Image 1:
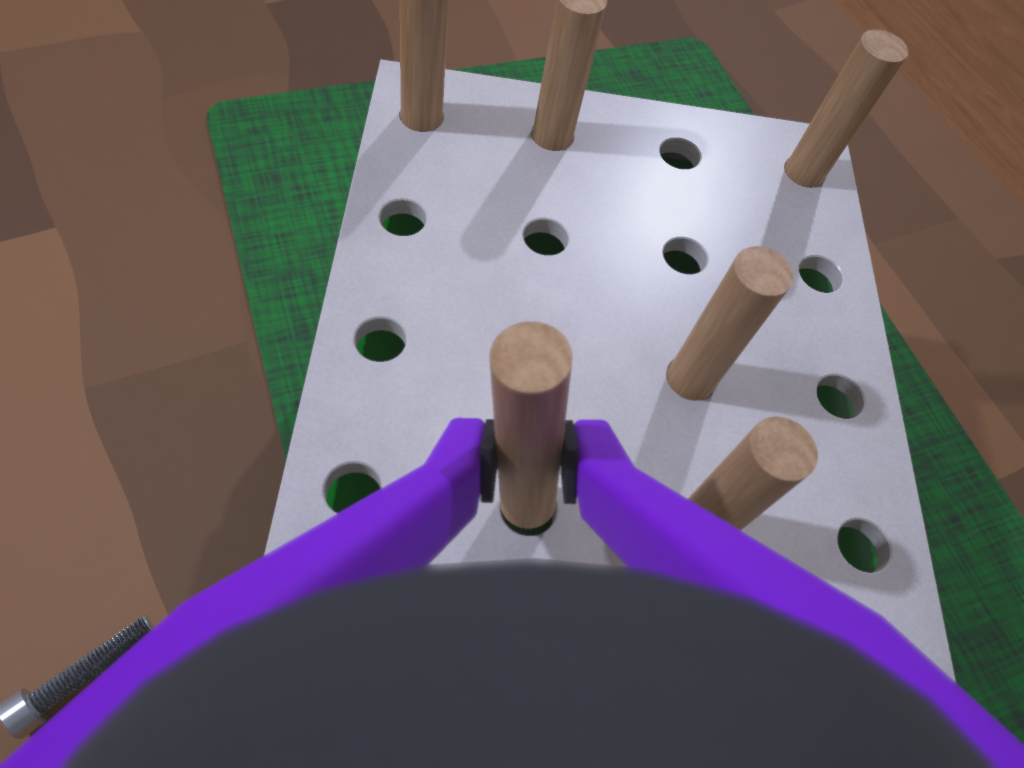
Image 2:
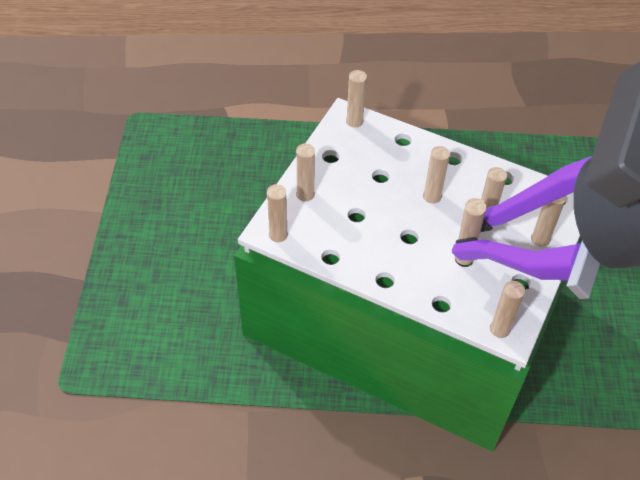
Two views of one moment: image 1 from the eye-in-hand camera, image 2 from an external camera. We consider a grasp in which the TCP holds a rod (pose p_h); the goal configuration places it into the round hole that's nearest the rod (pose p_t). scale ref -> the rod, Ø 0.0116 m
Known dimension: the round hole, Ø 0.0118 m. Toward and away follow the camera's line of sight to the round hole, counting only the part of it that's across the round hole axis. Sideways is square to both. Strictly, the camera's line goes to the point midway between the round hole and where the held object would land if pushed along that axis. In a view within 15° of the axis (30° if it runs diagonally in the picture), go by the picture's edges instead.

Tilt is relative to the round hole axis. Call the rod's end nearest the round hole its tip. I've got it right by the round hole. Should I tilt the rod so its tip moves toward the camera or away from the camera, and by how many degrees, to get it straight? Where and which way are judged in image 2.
Tip toward the camera, 7.5°
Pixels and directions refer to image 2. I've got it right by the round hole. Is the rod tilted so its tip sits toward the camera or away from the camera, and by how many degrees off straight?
Tip away from the camera, 7.5°
